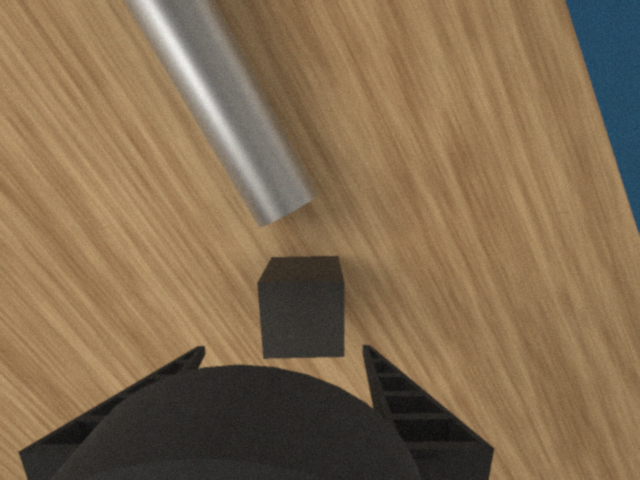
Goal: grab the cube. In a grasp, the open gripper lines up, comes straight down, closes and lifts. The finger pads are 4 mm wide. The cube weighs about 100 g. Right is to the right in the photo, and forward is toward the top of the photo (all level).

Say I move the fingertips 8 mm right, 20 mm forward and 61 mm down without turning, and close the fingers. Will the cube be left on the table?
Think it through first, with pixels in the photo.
Open fingertips: (251, 267) and (362, 266)
Their height above the table: 16 mm
Way in: clear.
The fingers overlap it by 32 mm from their tips.
Width at the pads: 47 mm
Once gripped, the pads press on it head-on.
Weight: about 100 g
Center of mass: (304, 302), 24 mm horizontally from the middle of where it's gripped
The pads can hold that.
Answer: No.

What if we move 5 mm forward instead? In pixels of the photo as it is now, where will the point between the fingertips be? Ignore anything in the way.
(283, 340)
